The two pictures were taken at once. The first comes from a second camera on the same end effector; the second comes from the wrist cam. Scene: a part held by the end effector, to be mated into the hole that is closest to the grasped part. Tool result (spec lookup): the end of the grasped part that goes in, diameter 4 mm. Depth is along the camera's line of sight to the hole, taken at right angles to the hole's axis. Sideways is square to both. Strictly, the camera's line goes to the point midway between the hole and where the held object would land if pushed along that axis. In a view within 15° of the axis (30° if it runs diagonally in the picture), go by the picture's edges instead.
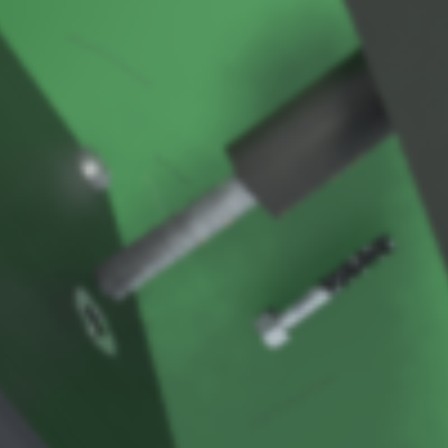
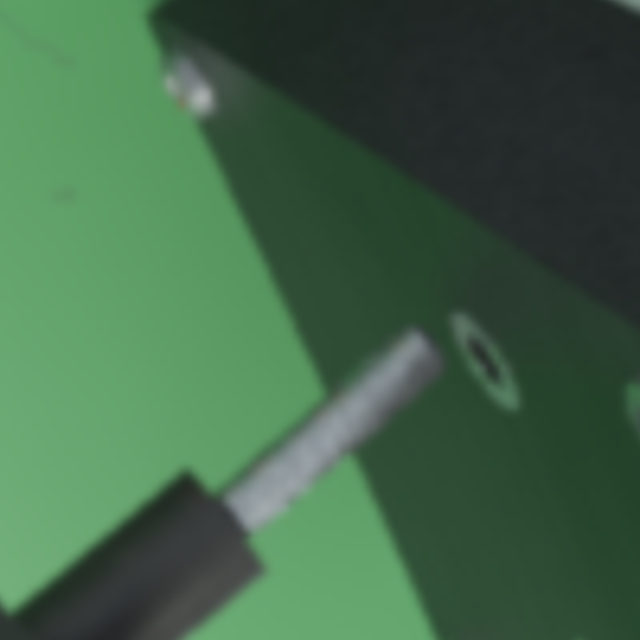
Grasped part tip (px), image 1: [102, 286]
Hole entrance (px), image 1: [95, 322]
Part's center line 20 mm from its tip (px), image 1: [269, 169]
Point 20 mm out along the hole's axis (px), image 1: [278, 220]
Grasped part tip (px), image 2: [430, 342]
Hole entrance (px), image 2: [485, 361]
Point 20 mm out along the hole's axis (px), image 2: [237, 534]
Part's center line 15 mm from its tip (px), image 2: [260, 490]
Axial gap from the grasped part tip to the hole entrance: 1.5 mm
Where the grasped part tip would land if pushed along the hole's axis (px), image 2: [448, 330]
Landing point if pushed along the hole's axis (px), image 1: [89, 293]
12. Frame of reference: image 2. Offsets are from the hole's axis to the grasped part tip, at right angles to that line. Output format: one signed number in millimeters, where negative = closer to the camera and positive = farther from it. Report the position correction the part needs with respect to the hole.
-3.9
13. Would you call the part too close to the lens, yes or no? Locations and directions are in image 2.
No
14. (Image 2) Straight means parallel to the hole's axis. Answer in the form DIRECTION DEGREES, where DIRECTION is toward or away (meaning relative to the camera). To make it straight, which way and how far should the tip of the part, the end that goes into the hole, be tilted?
away 4
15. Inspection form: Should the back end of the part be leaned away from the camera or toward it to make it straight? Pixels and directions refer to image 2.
The back end should be leaned 4° toward the camera.
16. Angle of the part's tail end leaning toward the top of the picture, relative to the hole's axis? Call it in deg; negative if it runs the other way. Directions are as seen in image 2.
-6
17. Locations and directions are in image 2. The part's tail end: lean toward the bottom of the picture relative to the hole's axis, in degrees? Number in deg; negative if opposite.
6
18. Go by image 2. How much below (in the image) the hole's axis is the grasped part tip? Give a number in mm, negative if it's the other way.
-3.1
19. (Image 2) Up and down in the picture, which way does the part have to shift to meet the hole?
Down
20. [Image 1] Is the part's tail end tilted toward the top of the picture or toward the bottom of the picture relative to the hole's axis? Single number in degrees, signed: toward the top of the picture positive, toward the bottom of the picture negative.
6
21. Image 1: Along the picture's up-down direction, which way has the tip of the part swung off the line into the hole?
Downward
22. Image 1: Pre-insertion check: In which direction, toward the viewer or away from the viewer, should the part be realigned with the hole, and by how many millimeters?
Toward the viewer, 4.2 mm
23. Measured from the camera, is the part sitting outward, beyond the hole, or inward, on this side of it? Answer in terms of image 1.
Outward
